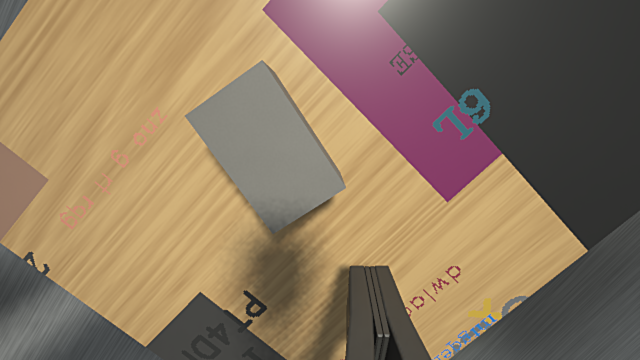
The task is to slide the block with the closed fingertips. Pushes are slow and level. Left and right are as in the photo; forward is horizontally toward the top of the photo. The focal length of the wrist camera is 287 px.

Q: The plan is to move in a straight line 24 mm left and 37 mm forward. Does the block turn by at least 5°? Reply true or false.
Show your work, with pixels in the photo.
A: The push goes from (366, 286) to (305, 196).
In the photo, it goes mostly up.
The center of mass is at (273, 148).
The push's line passes through the center of mass.
Pushing up, through the center of mass, slides it with almost no turn.
Answer: false

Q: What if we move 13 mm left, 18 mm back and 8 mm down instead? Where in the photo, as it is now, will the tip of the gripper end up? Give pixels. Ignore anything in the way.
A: (332, 312)
